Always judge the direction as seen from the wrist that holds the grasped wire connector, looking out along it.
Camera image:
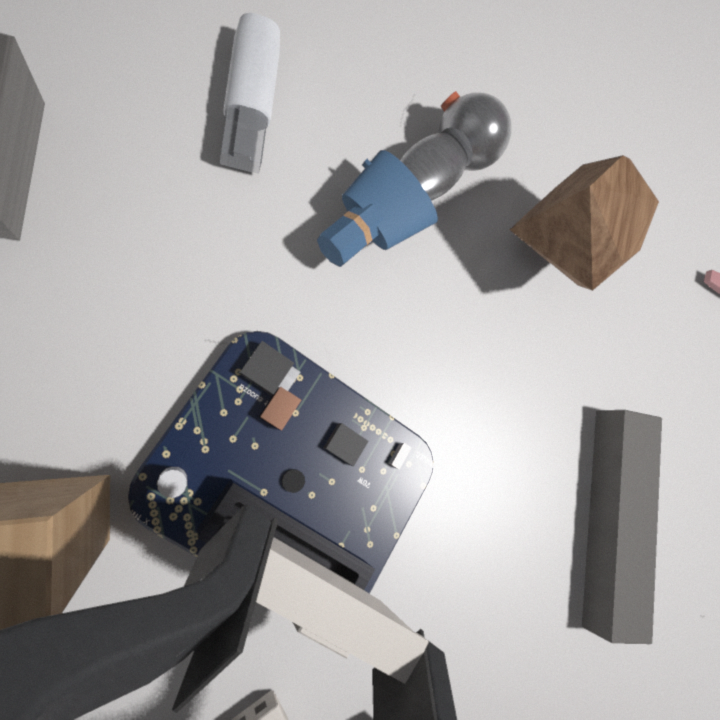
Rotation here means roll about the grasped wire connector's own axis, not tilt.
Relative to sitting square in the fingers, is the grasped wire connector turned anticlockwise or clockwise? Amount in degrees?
6 degrees anticlockwise
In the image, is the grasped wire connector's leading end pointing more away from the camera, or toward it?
away
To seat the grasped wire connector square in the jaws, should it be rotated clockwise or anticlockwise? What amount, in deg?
6 degrees clockwise
